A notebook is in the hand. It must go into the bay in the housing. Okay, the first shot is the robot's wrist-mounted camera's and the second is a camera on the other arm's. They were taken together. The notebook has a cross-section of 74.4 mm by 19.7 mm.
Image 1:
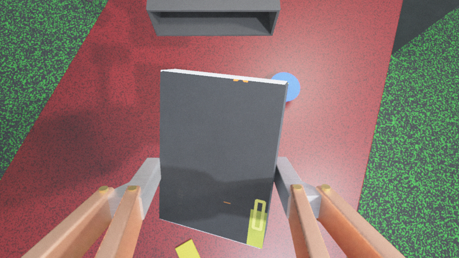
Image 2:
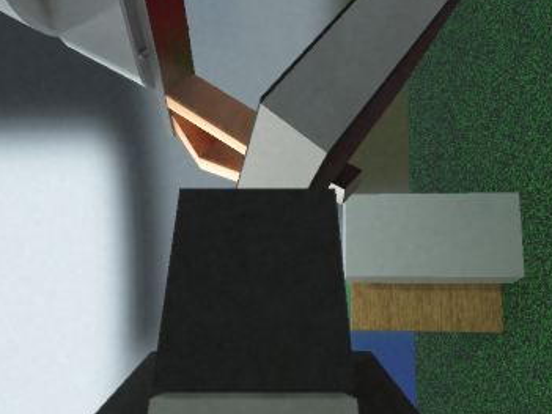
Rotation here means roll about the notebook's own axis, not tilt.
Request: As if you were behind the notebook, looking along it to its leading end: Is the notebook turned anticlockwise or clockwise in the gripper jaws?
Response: anticlockwise
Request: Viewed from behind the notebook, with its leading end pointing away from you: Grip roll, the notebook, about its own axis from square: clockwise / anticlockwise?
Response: anticlockwise
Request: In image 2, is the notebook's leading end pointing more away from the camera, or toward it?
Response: toward
